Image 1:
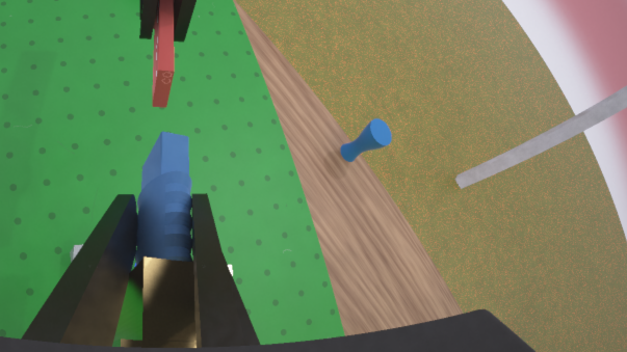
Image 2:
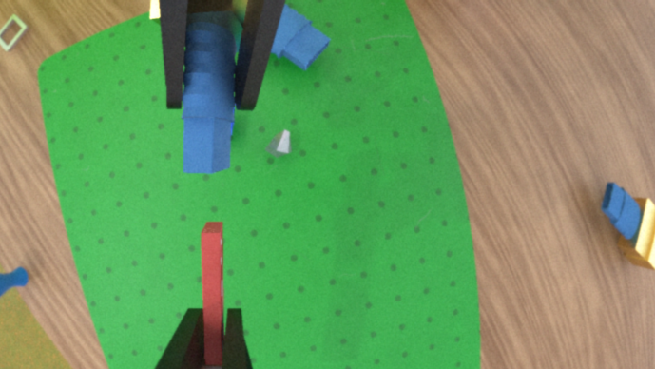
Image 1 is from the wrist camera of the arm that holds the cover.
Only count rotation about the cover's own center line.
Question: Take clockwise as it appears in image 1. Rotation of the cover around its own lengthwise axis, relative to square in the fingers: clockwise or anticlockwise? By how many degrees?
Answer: Clockwise, 21°
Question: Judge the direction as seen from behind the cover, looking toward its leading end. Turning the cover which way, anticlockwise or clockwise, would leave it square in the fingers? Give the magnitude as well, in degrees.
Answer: Anticlockwise, 21°
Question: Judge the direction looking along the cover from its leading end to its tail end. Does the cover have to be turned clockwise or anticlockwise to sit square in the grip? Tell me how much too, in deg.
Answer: Clockwise, 21°
